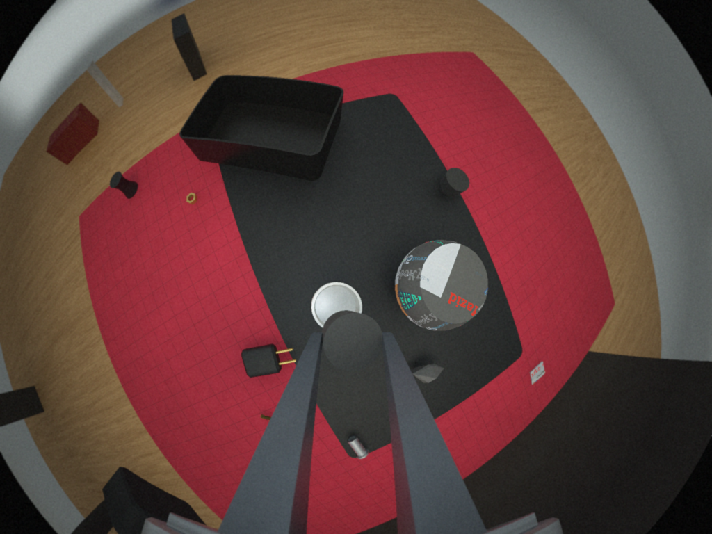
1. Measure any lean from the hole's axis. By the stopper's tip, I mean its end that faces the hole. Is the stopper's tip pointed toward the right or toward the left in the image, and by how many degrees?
Toward the left, 7°

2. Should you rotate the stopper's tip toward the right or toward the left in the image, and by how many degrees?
Toward the right, 7°

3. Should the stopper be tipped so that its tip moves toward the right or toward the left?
Its tip should move toward the right.

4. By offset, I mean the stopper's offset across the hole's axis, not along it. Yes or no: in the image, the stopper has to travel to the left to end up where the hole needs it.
Yes

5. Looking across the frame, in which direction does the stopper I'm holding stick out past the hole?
To the right.

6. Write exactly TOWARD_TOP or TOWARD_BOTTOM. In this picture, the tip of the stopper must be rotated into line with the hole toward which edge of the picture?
TOWARD_BOTTOM

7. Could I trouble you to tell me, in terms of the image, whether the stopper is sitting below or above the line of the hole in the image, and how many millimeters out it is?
Below, 16 mm

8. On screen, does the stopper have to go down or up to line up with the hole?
Up
